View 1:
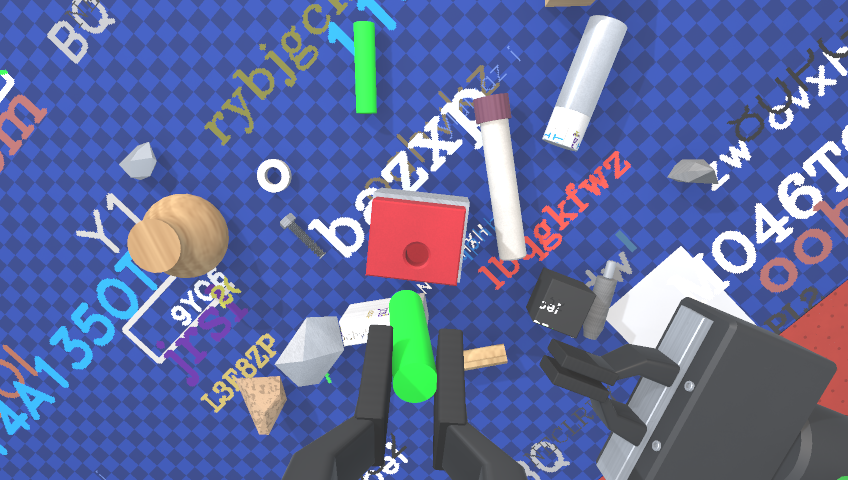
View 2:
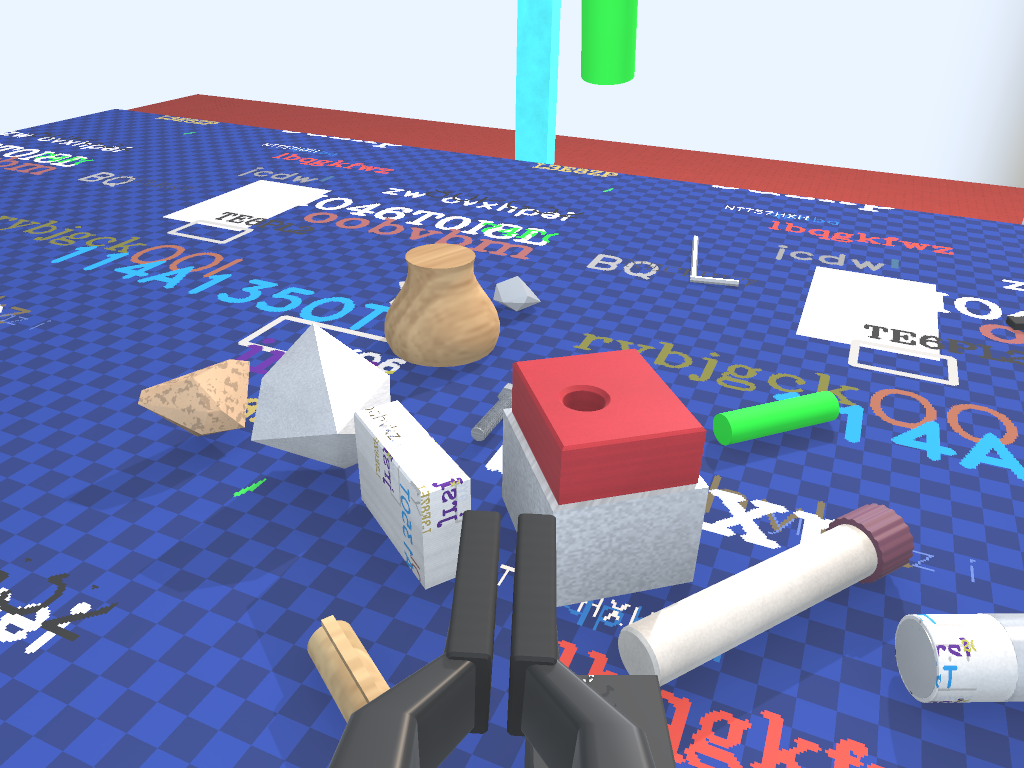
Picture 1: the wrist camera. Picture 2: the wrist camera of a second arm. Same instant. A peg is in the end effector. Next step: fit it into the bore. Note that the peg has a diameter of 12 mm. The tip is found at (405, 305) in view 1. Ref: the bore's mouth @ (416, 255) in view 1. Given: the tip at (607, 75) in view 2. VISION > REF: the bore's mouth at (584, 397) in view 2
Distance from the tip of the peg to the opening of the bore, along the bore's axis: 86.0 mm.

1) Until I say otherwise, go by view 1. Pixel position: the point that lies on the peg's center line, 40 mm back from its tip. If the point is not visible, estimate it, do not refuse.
(413, 364)
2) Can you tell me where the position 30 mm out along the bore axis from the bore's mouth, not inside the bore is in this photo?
(412, 268)
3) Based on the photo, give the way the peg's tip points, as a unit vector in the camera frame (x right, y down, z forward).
[-0.07, -0.30, 0.95]
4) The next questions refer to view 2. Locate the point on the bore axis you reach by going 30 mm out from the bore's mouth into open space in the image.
(591, 299)
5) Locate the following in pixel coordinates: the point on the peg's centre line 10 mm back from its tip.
(608, 29)
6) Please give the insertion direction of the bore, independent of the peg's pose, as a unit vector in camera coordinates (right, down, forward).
[-0.02, 0.87, 0.50]
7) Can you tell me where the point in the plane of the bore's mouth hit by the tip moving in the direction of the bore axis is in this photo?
(584, 400)
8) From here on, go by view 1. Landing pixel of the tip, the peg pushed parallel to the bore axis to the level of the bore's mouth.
(419, 256)
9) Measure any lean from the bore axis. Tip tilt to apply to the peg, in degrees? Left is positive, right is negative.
-8°
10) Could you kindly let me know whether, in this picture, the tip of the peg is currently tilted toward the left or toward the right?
The tip is tilted toward the left.
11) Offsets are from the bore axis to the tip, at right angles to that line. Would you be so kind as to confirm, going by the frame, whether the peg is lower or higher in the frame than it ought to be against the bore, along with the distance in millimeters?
Lower, 0.7 mm
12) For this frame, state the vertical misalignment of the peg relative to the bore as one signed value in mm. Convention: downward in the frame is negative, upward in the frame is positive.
-0.7 mm
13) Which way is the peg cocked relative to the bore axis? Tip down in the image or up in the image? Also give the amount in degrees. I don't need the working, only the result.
up, 7°
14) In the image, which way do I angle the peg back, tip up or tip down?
Tip down
